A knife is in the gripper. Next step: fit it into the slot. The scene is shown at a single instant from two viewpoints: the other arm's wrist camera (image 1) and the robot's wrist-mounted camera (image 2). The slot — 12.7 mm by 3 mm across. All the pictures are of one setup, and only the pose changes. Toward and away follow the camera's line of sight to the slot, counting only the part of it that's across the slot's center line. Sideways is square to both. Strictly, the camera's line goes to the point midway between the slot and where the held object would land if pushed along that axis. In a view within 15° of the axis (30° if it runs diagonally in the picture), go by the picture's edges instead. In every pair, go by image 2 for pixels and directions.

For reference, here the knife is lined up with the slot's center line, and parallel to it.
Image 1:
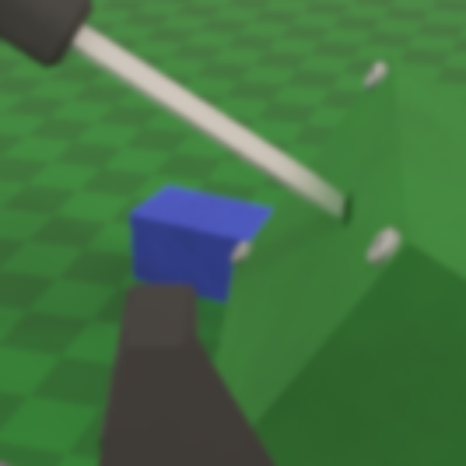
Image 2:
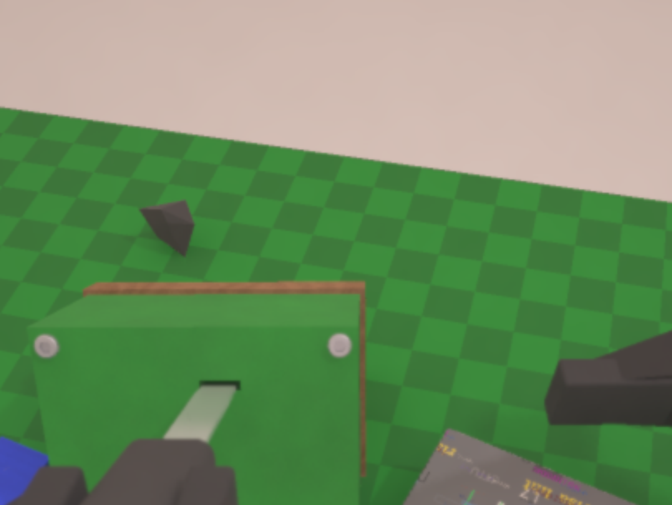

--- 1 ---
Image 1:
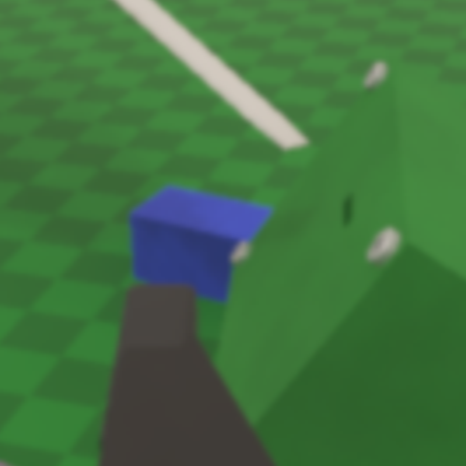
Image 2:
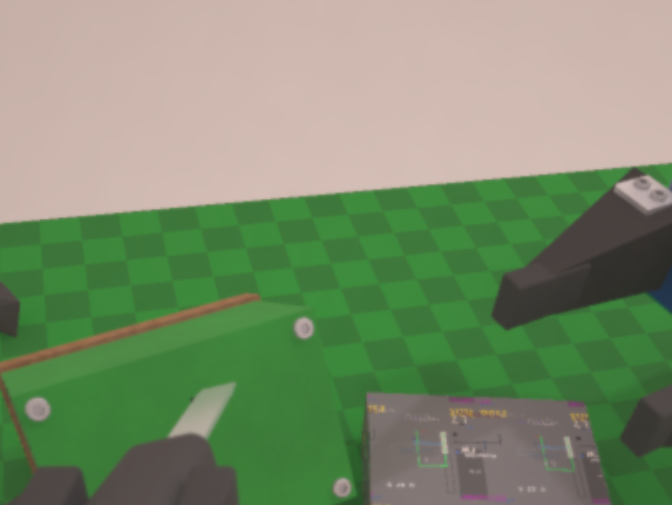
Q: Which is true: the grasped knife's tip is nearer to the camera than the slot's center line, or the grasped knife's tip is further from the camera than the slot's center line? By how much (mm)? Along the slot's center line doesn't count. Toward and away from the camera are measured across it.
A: Nearer, 4.0 mm
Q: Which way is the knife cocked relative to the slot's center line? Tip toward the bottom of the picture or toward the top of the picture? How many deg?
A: Up, 19°
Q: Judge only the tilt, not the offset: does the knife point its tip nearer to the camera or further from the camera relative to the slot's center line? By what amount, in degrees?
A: Further, 20°
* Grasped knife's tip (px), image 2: [219, 386]
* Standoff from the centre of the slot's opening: 16.5 mm

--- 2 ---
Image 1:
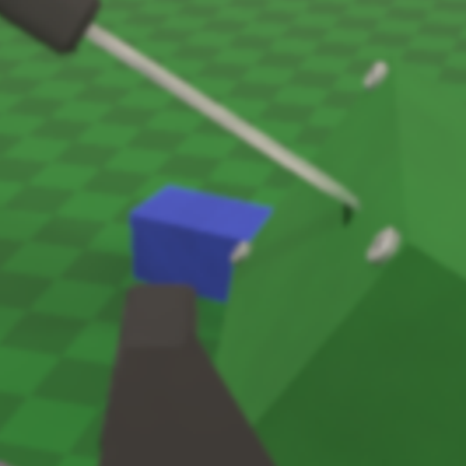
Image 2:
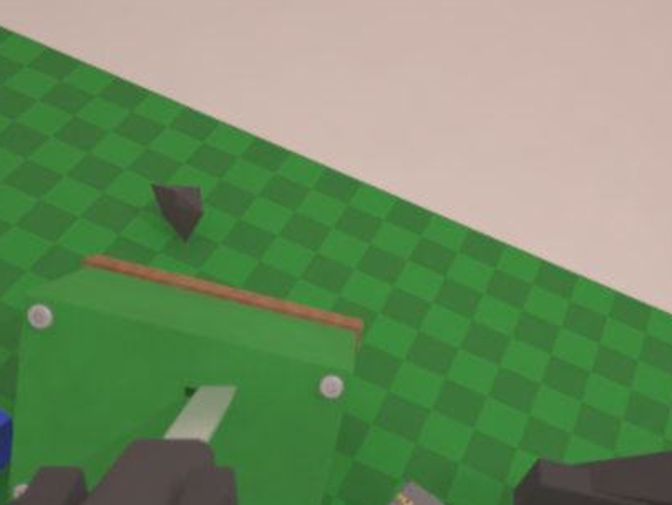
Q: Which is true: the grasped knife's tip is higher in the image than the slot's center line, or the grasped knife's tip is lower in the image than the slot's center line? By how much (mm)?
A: Higher, 3.0 mm
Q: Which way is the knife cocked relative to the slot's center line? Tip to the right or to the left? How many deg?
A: 0°
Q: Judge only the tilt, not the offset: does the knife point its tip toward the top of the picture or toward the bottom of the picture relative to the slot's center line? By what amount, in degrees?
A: 0°
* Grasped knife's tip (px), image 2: [219, 386]
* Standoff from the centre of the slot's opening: 0.3 mm
